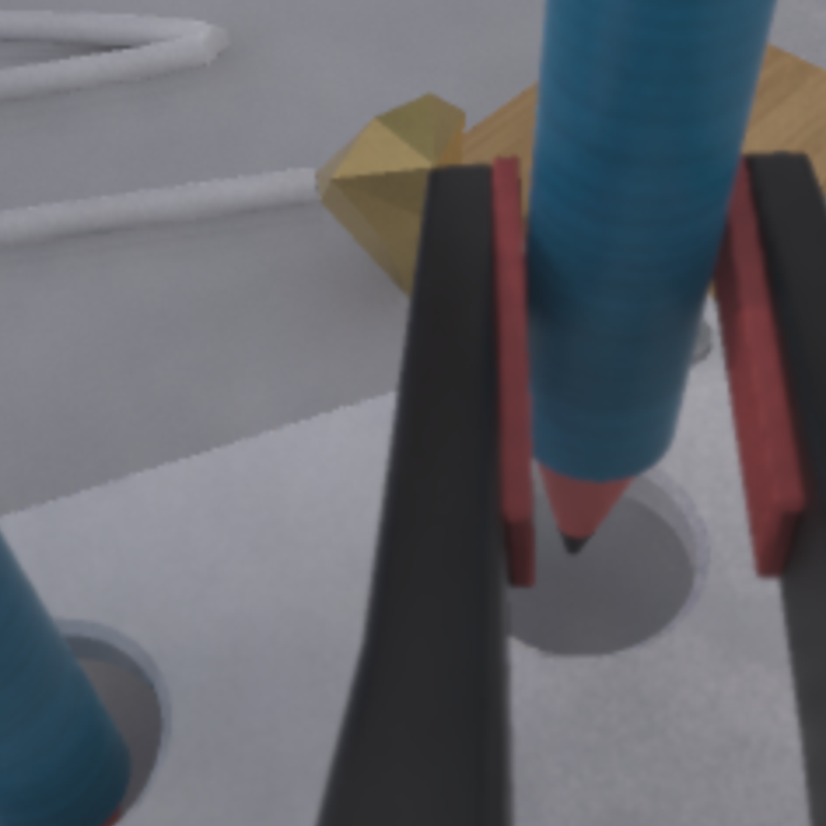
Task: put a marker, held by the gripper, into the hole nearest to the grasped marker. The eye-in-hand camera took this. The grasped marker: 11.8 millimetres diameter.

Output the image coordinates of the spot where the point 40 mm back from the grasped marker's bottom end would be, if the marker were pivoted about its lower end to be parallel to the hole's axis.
[574, 164]
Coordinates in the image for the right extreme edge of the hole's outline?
[698, 548]
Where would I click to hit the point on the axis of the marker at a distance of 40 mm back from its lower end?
[634, 158]
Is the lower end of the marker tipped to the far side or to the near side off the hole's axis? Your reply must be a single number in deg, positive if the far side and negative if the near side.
-1
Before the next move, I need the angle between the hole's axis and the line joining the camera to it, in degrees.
33 deg
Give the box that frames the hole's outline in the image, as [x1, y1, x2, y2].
[463, 453, 698, 650]
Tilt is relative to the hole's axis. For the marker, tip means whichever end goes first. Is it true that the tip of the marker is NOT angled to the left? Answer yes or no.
no
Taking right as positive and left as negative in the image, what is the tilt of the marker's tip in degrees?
-5°
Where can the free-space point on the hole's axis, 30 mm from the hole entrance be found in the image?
[583, 296]
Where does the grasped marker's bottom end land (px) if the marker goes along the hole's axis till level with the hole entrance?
[572, 571]
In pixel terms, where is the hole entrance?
[580, 546]
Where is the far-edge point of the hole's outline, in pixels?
[580, 453]
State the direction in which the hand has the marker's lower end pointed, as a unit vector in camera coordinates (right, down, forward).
[-0.05, 0.64, 0.77]
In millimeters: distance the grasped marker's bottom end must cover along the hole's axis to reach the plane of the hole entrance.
3 mm
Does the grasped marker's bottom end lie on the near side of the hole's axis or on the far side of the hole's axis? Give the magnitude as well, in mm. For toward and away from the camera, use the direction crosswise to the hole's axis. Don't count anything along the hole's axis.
Near side, 2 mm
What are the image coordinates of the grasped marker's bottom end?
[572, 548]
